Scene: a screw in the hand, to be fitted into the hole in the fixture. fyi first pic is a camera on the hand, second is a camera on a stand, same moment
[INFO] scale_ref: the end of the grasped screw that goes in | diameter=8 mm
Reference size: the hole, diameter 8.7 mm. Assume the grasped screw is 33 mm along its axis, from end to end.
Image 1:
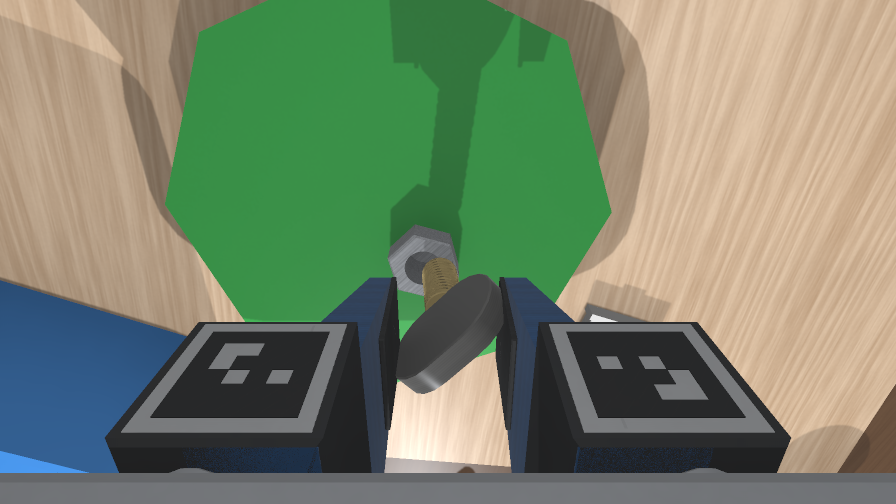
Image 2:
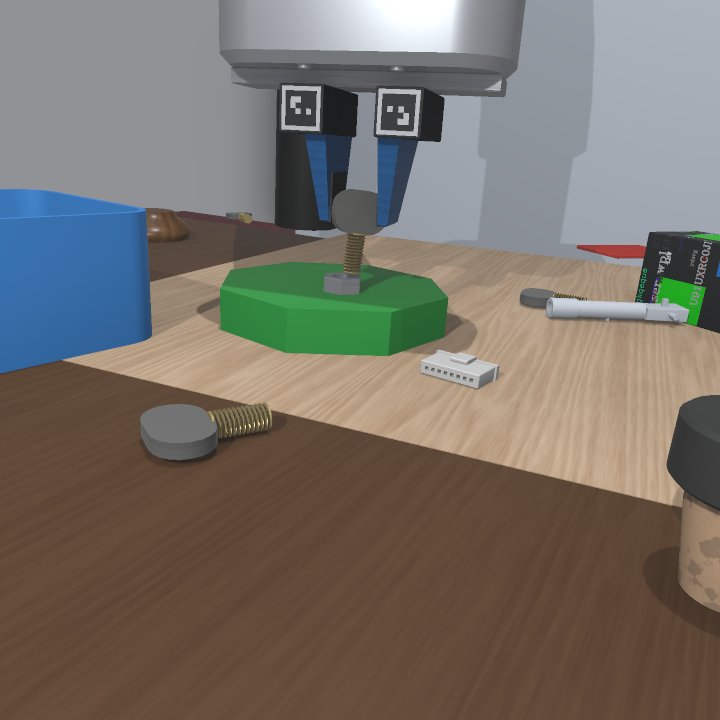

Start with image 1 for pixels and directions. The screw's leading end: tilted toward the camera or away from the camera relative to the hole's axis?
Away
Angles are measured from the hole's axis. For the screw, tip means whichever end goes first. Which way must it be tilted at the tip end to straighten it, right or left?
right
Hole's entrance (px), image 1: [423, 268]
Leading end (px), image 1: [439, 272]
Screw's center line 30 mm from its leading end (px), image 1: [450, 349]
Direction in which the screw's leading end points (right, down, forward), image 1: [-0.08, -0.39, 0.92]
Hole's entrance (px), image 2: [342, 275]
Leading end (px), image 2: [351, 272]
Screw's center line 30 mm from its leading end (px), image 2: [361, 198]
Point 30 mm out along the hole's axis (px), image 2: [346, 202]
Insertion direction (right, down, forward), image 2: [-0.06, 0.94, 0.33]
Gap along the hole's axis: 2.0 mm
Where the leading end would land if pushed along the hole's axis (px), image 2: [351, 276]
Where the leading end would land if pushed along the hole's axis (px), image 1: [439, 268]
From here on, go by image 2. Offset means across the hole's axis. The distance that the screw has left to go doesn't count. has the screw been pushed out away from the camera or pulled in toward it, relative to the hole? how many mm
pulled in toward the camera, 1.1 mm
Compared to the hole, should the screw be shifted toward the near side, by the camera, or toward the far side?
Toward the far side, 1.1 mm.
